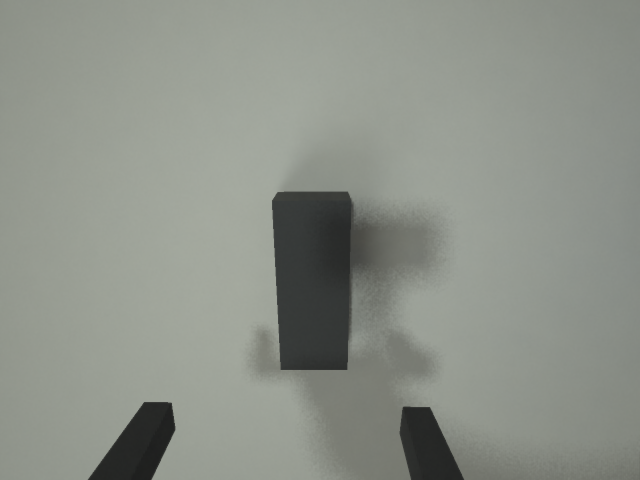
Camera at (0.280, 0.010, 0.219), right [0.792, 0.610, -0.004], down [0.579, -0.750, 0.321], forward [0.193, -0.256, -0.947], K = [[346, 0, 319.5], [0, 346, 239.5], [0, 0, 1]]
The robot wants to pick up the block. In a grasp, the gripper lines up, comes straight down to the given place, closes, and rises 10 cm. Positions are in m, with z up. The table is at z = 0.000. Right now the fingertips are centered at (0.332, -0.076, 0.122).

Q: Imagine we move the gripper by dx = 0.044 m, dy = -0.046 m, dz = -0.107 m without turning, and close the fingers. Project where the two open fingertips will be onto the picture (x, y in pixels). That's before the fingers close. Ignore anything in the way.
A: (256, 365) and (370, 367)

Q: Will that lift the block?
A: No.

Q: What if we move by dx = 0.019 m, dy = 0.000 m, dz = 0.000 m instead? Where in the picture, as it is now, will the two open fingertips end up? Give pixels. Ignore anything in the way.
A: (218, 440) and (439, 444)

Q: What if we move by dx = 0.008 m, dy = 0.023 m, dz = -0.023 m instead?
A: (242, 346) and (441, 350)
